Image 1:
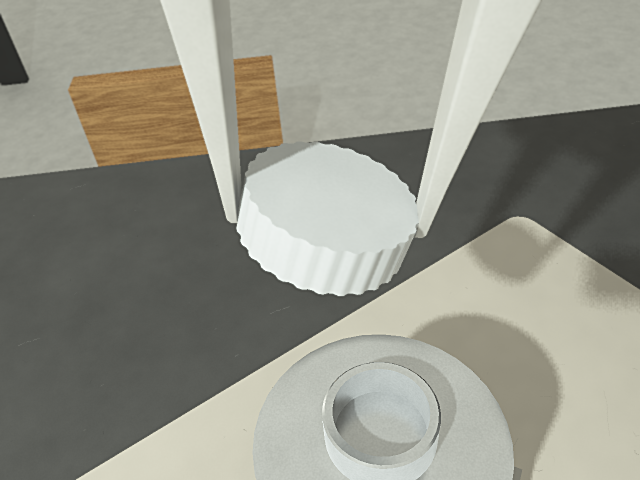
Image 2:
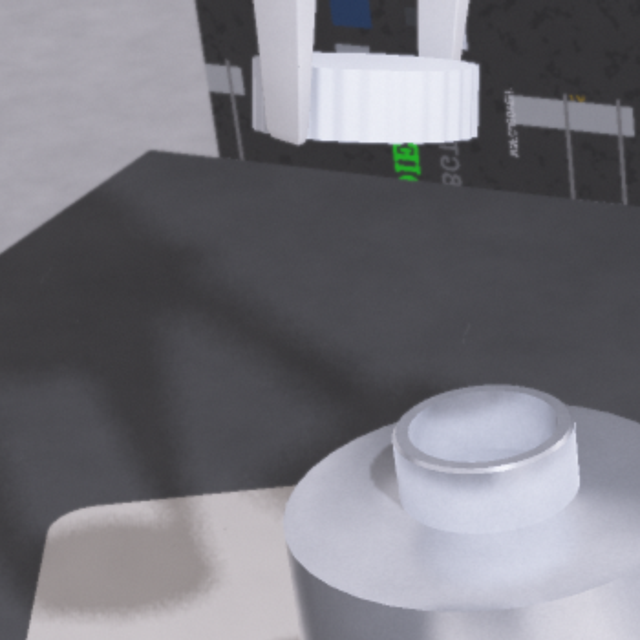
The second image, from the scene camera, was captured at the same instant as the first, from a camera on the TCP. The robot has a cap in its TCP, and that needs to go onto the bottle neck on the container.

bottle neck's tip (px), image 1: (381, 410)
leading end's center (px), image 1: (321, 233)
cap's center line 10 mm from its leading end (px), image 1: (331, 202)
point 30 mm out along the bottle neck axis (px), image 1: (381, 355)
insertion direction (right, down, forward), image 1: [0.06, 0.72, 0.69]
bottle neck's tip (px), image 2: (483, 425)
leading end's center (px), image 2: (365, 131)
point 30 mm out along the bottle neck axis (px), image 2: (469, 294)
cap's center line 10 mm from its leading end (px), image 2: (366, 78)
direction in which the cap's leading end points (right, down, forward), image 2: [-0.05, 0.97, 0.24]
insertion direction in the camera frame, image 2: [0.05, 0.86, 0.51]
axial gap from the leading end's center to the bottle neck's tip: 69.6 mm
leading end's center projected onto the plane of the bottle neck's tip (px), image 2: (405, 448)
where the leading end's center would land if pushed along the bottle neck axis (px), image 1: (334, 386)
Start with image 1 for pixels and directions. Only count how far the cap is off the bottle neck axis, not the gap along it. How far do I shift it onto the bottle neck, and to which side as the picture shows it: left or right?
15.0 mm to the right
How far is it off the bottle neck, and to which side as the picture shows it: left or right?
15.0 mm to the left
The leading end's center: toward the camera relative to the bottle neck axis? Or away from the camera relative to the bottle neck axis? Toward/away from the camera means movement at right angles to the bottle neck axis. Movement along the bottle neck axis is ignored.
away
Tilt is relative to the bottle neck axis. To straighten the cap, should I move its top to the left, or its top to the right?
Top to the left
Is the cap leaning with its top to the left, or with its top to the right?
Top to the right
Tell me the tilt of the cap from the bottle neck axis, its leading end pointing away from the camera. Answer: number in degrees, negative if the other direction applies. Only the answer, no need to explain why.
-3
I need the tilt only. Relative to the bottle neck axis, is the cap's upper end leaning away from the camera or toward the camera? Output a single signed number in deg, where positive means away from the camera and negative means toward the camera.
3
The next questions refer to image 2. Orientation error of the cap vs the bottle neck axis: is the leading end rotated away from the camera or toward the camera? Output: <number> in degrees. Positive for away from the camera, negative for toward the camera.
-16
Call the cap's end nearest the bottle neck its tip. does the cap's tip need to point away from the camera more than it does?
yes
